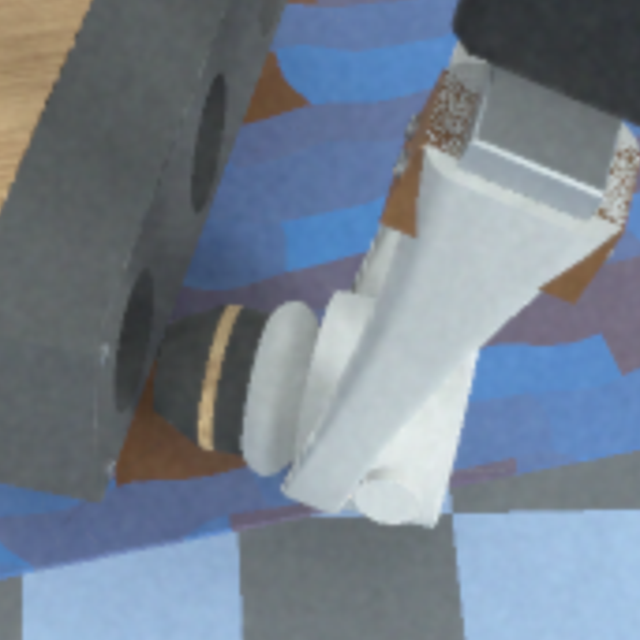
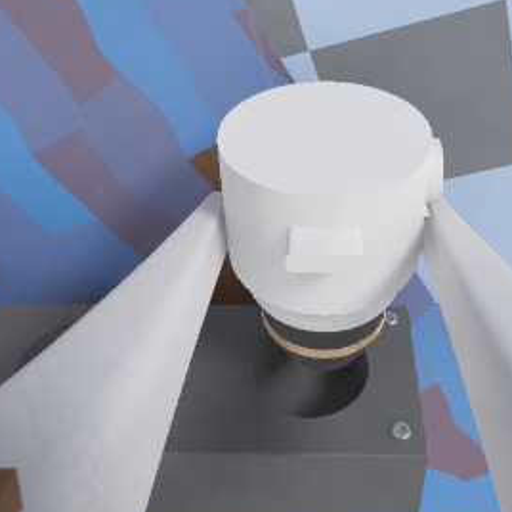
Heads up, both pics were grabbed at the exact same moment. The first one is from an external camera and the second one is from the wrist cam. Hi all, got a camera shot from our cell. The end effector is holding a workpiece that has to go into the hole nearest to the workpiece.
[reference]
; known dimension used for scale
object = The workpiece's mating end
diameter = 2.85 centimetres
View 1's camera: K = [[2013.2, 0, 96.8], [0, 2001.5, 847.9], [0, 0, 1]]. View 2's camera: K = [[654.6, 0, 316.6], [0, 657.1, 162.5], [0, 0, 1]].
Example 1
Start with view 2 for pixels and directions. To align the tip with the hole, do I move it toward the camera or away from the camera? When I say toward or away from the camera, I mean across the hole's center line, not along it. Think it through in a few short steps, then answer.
View 2: tip at (323, 339), hole at (310, 365)
View 1: tip at (164, 366), hole at (134, 340)
Let g be the gap along the axis, d the offset away from view 2's camera, and s the offset to the right in view 2
s ≈ 3.4 mm
In view 2 it looks 5.9 mm out along the axis: 0.62 g + 0.79 d - 0.01 s = 5.9
In view 1 it looks 7.0 mm out along the axis: 0.98 g + 0.16 d - 0.14 s = 7.0
Solving: g = 7.3 mm, d = 1.7 mm
Final answer: toward
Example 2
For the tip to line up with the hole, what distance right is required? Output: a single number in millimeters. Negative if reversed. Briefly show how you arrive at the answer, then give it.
Tip at (323, 339), hole at (310, 365)
Gap along the axis ≈ 7.3 mm
Pushed straight in, it lands at (323, 359)
Its miss has a component of 13.8 px right
Scale that way ≈ 4.02 px/mm
Offset = 13.8 / 4.02 = 3.4 mm
Final answer: -3.4
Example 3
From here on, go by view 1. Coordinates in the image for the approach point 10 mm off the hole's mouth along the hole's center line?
(182, 350)
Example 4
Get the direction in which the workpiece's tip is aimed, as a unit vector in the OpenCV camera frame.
[-0.96, -0.23, 0.17]
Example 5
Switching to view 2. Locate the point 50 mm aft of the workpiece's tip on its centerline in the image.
(324, 171)
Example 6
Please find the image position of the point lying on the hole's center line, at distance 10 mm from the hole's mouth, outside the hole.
(309, 338)
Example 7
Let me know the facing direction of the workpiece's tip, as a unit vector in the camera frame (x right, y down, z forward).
[0.00, 0.82, 0.57]
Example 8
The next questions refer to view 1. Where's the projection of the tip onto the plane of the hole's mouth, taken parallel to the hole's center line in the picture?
(129, 359)
